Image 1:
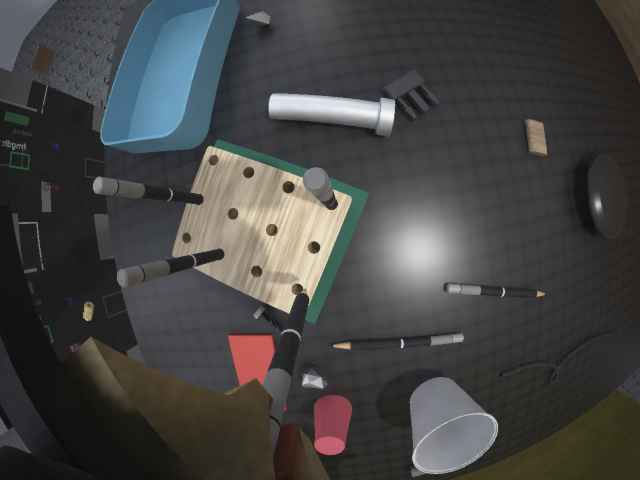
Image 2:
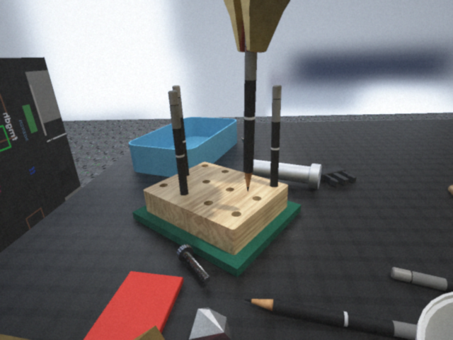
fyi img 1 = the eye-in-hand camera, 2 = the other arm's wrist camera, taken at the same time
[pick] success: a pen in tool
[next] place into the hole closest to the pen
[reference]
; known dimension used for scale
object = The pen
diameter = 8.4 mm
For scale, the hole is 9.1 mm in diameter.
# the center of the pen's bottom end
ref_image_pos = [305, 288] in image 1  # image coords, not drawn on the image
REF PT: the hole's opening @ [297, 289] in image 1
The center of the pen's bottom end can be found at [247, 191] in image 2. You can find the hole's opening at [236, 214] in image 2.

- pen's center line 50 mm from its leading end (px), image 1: [295, 322]
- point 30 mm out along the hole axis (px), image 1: [288, 300]
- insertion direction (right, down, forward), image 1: [0.09, -0.06, 0.99]
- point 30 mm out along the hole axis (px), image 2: [235, 183]
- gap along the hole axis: 0.0207 m
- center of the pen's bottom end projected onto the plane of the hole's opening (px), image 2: [248, 211]
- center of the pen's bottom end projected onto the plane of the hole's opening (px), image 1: [309, 281]
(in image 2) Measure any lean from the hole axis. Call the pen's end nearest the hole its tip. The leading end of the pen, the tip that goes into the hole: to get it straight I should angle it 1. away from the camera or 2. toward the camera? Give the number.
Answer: 2
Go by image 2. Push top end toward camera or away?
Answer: away
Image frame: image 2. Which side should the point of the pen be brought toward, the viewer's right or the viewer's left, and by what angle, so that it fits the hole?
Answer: The viewer's right, 1.6°
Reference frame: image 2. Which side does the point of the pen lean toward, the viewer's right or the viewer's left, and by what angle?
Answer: The viewer's left, 1.6°
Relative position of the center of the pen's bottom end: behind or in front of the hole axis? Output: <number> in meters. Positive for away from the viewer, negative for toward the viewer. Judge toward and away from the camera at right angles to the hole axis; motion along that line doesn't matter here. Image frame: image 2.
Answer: 0.0034
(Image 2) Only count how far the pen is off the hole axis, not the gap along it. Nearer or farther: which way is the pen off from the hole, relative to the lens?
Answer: Farther
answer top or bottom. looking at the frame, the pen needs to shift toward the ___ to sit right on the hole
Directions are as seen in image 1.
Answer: bottom
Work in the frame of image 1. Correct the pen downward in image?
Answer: Yes
